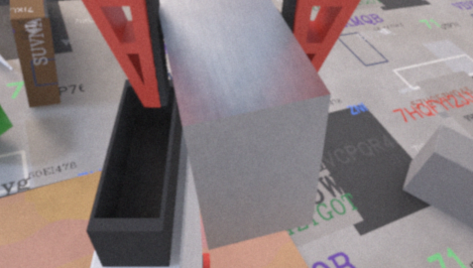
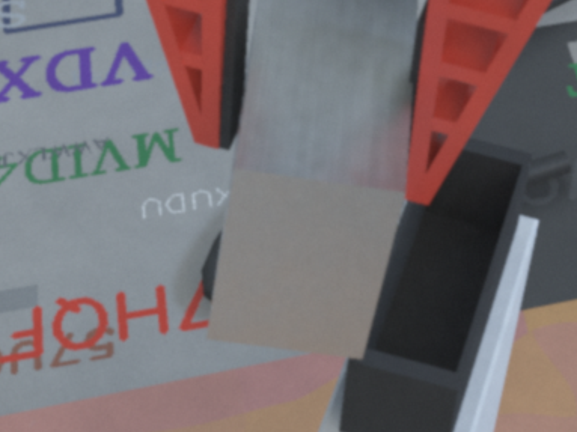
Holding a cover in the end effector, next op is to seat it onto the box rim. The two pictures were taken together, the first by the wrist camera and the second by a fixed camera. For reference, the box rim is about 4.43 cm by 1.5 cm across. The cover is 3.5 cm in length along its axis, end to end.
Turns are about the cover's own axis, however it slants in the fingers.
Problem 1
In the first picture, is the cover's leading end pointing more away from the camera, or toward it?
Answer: away
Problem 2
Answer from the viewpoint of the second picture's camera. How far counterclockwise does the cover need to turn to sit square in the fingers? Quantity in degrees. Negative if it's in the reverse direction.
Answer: -12.7
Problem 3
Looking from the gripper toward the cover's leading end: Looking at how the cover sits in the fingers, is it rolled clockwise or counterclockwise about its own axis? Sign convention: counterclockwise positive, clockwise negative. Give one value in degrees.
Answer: 12.7
